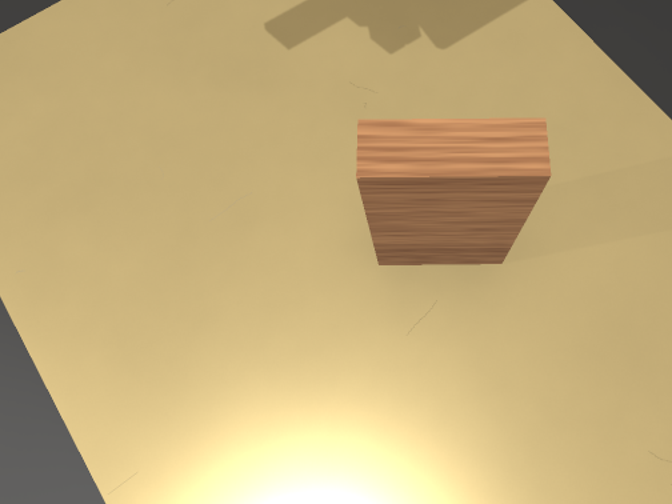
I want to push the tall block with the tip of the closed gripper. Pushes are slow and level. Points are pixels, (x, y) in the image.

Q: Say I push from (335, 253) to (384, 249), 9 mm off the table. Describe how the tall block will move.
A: It slides along with almost no turn.

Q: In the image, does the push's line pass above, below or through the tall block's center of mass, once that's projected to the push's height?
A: Through it

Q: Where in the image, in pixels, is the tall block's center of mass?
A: (445, 206)
